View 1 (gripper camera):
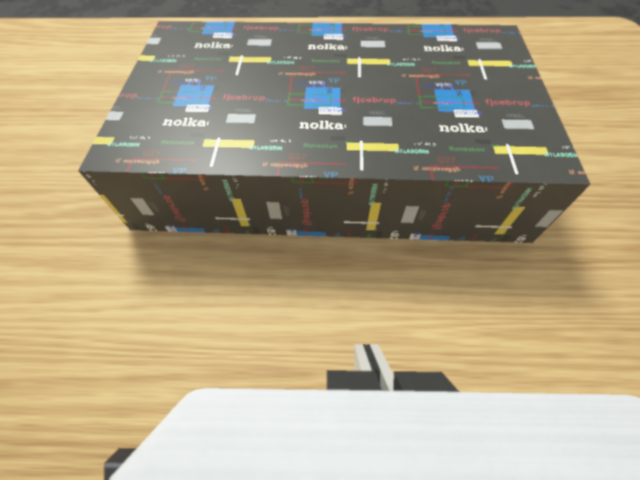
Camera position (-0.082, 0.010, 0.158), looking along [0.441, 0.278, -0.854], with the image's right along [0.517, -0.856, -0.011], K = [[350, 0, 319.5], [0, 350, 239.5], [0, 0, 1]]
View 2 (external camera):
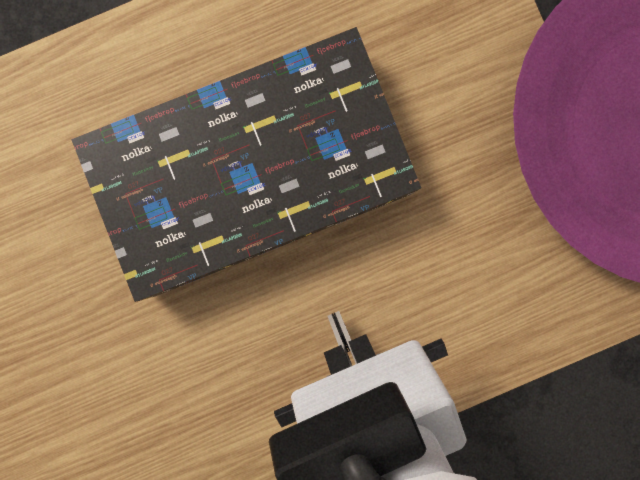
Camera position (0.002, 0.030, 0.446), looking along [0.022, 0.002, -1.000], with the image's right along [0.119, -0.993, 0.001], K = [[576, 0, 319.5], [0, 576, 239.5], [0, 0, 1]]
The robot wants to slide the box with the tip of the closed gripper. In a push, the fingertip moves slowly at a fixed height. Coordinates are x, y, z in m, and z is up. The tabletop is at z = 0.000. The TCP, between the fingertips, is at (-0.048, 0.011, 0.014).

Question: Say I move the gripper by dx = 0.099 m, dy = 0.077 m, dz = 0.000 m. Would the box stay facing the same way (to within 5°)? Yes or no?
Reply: Yes
